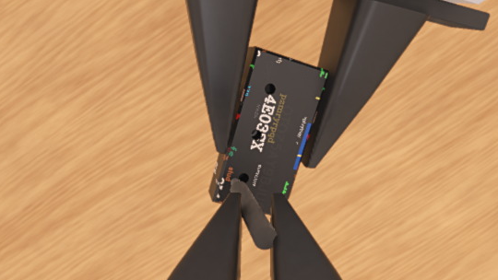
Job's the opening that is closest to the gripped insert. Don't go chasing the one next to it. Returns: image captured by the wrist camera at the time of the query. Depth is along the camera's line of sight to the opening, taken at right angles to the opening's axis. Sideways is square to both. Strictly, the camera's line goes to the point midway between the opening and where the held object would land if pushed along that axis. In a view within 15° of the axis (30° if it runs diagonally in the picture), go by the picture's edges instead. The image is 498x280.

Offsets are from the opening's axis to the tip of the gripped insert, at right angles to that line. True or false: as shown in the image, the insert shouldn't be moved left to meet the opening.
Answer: True
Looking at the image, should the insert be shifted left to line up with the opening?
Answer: No
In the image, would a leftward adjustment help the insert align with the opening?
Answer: No
